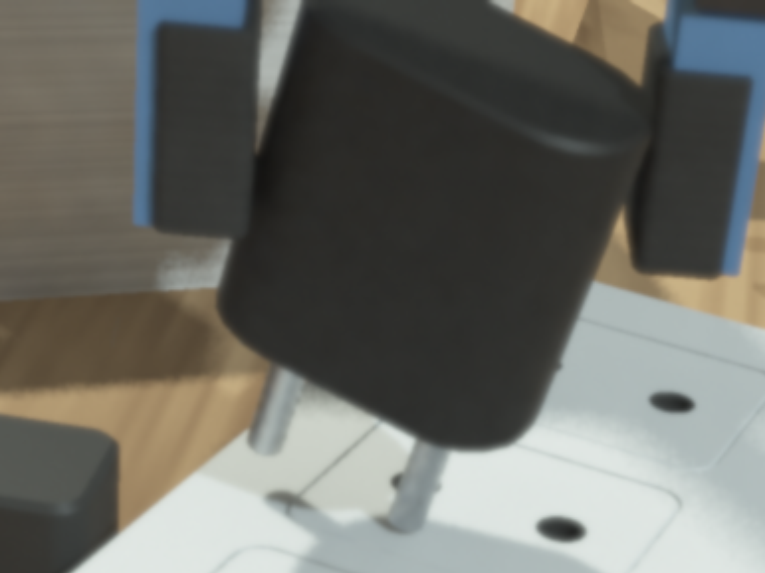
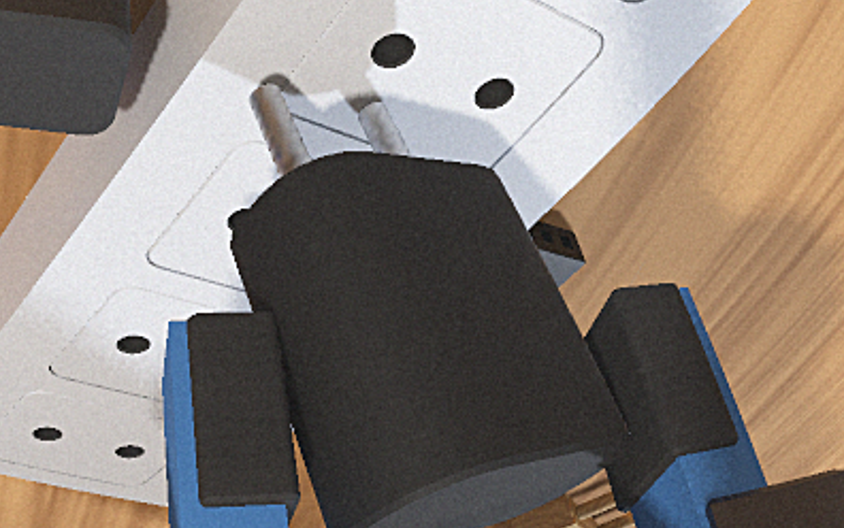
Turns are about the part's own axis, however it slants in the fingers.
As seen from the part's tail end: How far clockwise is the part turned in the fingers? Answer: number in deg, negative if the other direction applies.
25
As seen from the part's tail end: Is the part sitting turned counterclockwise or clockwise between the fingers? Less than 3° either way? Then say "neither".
clockwise
